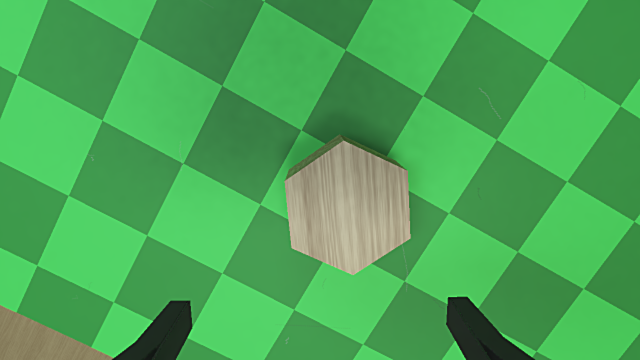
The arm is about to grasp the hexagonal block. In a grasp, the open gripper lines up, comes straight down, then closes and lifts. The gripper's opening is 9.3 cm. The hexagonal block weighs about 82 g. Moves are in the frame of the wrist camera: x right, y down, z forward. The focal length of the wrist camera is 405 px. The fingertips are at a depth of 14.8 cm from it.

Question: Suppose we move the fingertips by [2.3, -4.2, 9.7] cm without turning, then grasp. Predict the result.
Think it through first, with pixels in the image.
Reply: Open fingertips: [280, 191] and [434, 190]
Their height above the table: 1.3 cm
Way in: clear.
The fingers overlap it by 2.2 cm from their tips.
Width at the pads: 6.7 cm
Once gripped, the pads press on it head-on.
Weight: about 82 g
Center of mass: [346, 202], 0.6 cm horizontally from the middle of where it's gripped
The pads can hold that.
Answer: It's held firmly, and lifts cleanly.
